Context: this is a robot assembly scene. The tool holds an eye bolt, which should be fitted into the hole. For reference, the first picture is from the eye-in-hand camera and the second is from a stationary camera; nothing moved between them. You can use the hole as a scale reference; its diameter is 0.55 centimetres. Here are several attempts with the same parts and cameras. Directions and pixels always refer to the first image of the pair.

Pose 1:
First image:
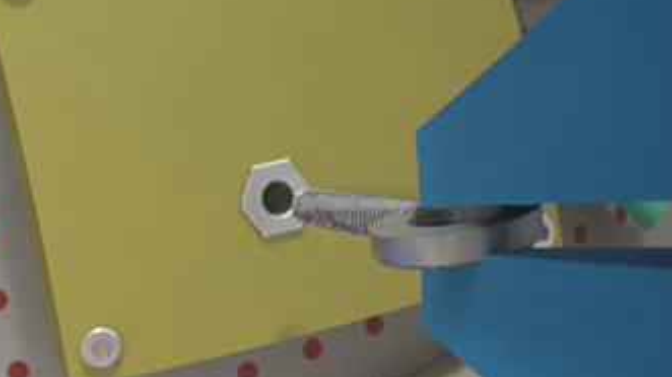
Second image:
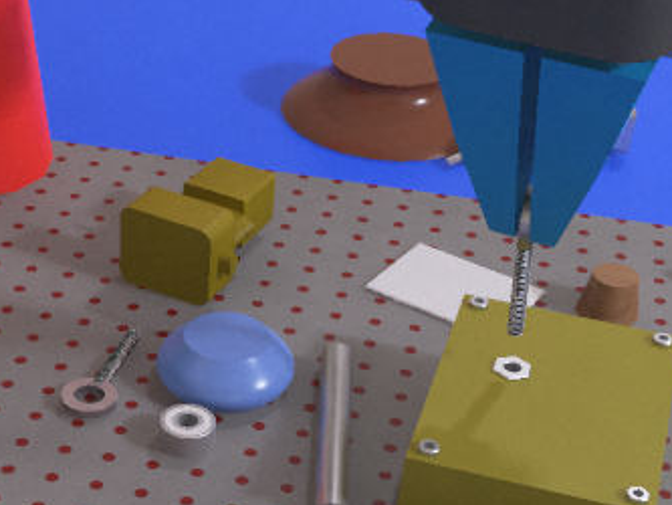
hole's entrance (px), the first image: (278, 198)
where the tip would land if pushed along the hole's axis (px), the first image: (278, 207)

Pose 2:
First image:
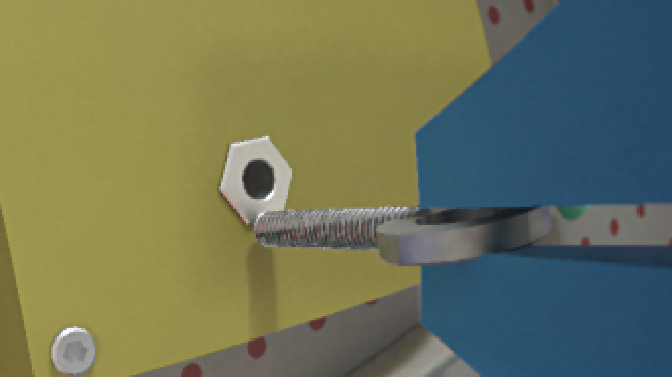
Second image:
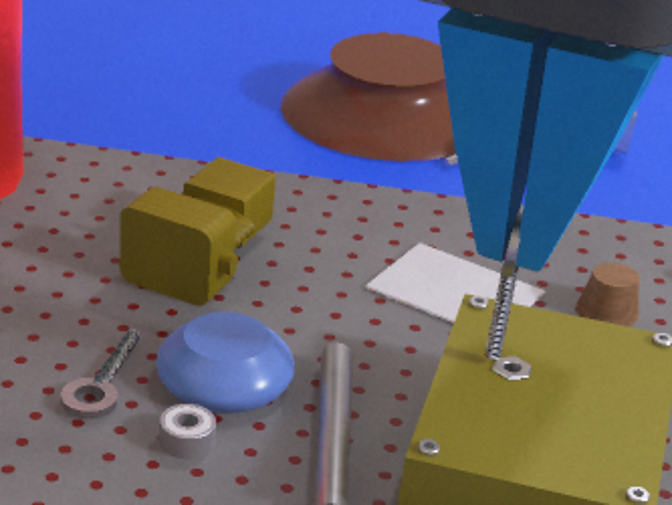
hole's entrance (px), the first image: (259, 179)
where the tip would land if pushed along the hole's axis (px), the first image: (261, 228)

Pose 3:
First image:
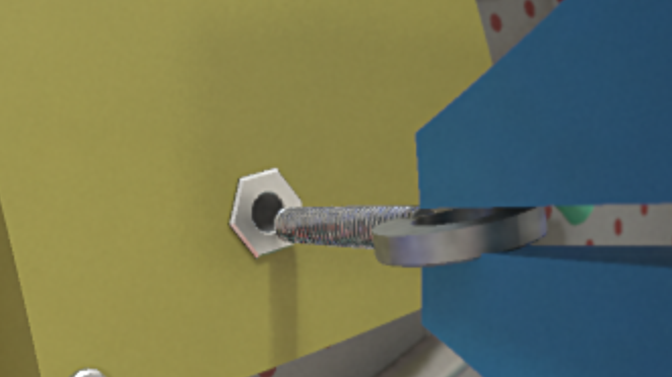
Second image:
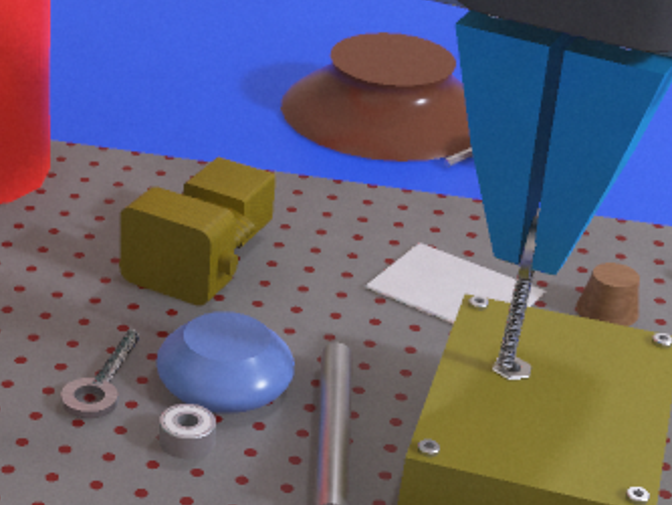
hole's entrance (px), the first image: (268, 212)
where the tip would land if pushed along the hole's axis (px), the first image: (283, 224)

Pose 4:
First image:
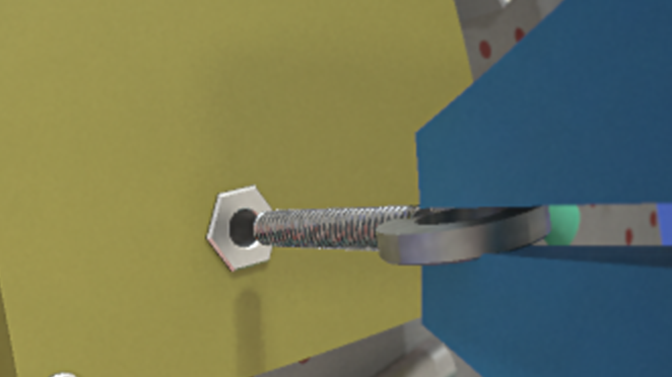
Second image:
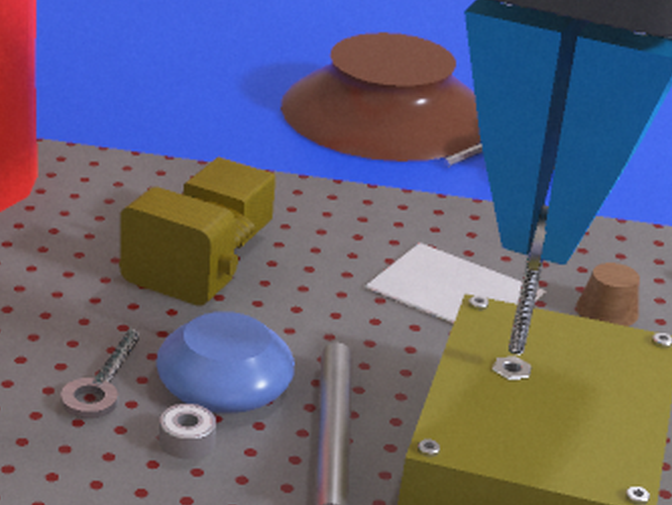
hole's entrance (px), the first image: (245, 228)
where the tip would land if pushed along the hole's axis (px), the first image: (245, 228)

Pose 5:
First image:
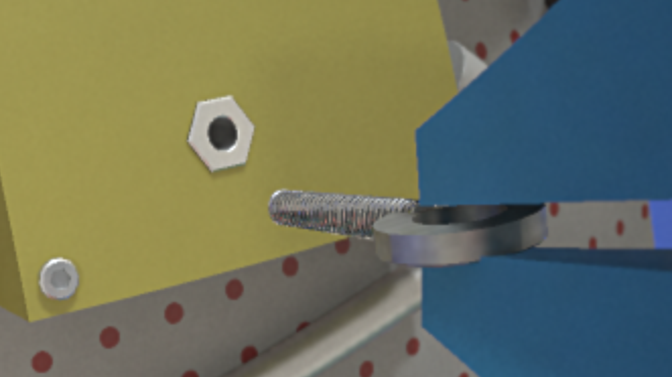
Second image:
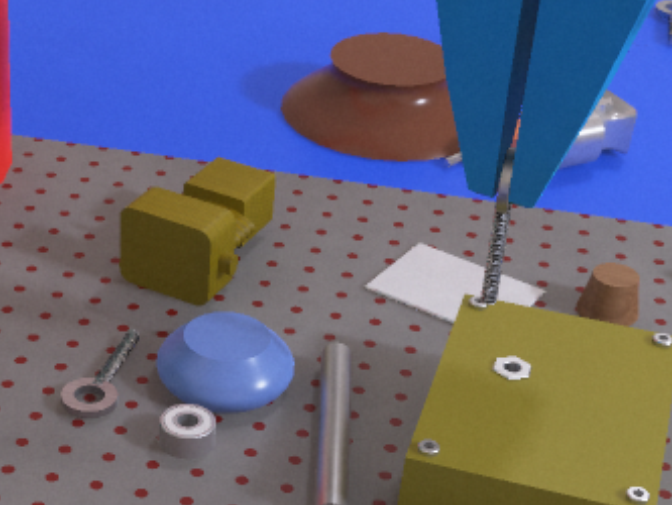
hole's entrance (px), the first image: (223, 133)
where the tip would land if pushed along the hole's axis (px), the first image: (220, 206)
